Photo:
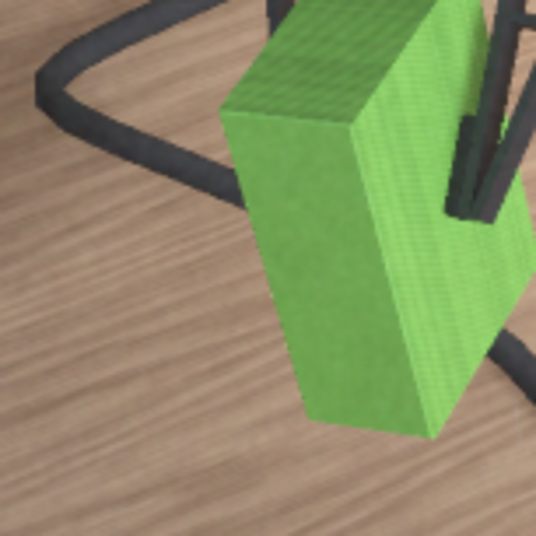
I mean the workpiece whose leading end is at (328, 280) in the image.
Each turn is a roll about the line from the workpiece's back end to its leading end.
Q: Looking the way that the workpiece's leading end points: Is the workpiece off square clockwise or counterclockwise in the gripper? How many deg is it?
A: 3° clockwise
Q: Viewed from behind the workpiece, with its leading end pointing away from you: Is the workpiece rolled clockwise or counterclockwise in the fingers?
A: Clockwise
